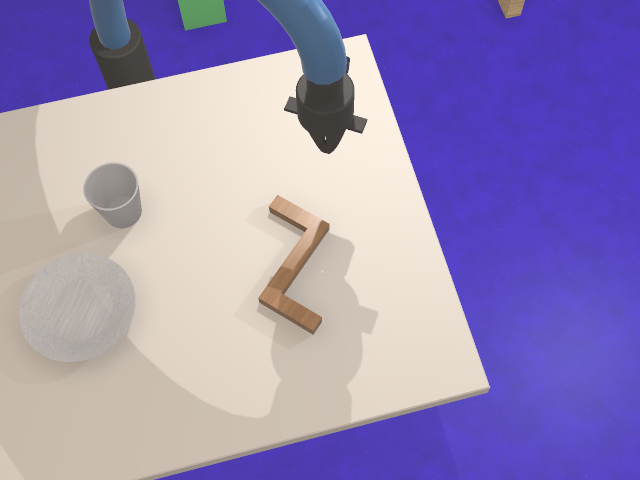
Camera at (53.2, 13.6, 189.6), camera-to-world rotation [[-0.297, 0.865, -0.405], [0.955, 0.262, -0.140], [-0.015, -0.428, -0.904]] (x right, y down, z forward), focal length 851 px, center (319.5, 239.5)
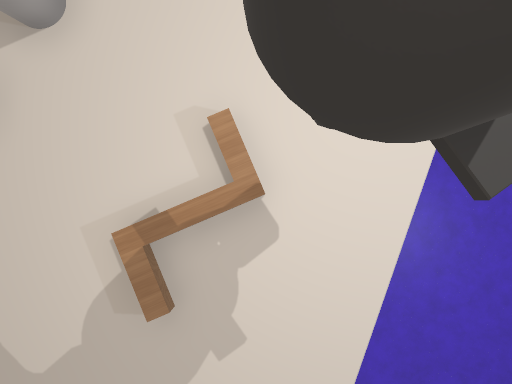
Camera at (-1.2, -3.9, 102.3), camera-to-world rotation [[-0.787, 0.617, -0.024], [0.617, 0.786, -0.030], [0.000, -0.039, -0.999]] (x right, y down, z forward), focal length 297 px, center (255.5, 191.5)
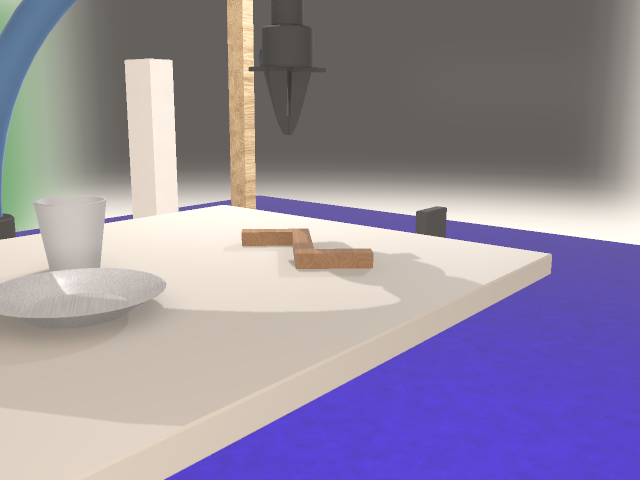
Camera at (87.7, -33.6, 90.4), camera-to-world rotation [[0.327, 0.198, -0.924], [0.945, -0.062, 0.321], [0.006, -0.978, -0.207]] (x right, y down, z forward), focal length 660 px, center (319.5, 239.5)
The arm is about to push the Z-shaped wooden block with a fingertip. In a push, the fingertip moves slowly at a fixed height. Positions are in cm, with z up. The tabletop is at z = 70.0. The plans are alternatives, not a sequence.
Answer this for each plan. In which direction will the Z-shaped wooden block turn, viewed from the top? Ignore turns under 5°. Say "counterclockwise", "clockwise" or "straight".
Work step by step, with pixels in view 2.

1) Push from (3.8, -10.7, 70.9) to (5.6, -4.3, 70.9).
Center of mass: (190, 213)
Path: (178, 182) to (202, 240)
Looking along the push, its line passes 0.1 cm left of the center of mass.
That leaves almost no lever to turn it.
Answer: straight

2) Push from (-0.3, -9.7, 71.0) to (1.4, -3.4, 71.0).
Center of mass: (190, 213)
Path: (214, 165) to (238, 222)
Looking along the push, its line passes 4.3 cm left of the center of mass.
Pushing on the left turns it clockwise.
Answer: clockwise

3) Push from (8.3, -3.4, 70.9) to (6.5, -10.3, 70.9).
Center of mass: (190, 213)
Path: (186, 263) to (160, 200)
Looking along the push, its line passes 2.4 cm left of the center of mass.
Pushing on the left turns it clockwise.
Answer: clockwise

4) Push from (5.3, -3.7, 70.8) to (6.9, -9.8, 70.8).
Center of mass: (190, 213)
Path: (208, 242) to (160, 206)
Looking along the push, its line passes 1.4 cm left of the center of mass.
Pushing on the left turns it clockwise.
Answer: clockwise

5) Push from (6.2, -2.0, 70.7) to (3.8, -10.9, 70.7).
Center of mass: (190, 213)
Path: (211, 260) to (177, 180)
The line of the push goes through the center of mass.
That leaves almost no lever to turn it.
Answer: straight

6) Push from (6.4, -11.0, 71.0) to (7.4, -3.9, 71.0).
Center of mass: (190, 213)
Path: (157, 194) to (190, 253)
Looking along the push, its line passes 2.1 cm right of the center of mass.
Pushing on the right turns it counterclockwise.
Answer: counterclockwise
